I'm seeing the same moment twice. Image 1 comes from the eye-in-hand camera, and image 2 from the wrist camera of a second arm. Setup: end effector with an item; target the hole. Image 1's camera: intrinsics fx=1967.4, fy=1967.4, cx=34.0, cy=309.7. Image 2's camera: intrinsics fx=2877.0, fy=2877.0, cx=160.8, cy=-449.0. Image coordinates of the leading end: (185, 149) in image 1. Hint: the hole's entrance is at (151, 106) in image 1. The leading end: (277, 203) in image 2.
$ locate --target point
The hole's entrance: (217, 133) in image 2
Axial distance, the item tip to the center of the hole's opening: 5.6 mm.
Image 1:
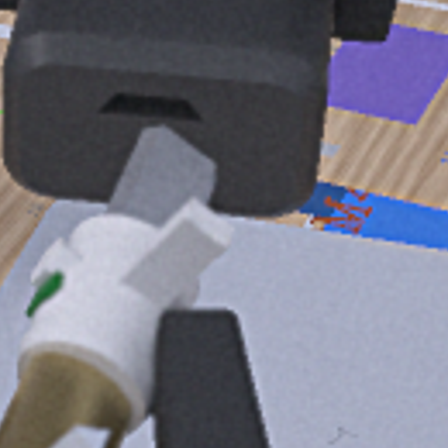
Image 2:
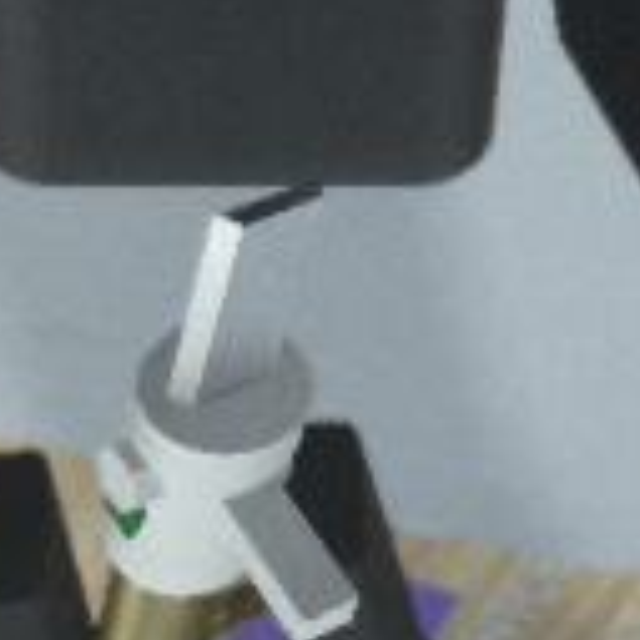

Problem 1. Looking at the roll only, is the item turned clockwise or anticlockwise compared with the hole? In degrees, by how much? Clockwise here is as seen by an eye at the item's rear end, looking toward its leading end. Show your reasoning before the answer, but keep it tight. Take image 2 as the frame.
Across its leading end, its midline runs from (270, 194) to (283, 211)
Matched to the hole, that would run from (276, 193) to (277, 212)
So it's rolled about 32° clockwise
Final answer: Clockwise, 32°
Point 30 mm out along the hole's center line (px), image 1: (112, 340)
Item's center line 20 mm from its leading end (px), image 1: (120, 298)
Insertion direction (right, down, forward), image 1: [0.14, -0.67, 0.73]
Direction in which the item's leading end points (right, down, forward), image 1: [0.31, -0.64, 0.71]
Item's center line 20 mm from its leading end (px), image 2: (214, 424)
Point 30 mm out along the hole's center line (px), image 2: (211, 468)
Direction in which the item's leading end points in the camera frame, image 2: [0.17, -0.80, -0.58]
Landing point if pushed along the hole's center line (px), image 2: (279, 134)
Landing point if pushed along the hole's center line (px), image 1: (190, 109)
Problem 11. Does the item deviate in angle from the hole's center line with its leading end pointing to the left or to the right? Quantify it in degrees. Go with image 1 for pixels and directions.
Right, 10°
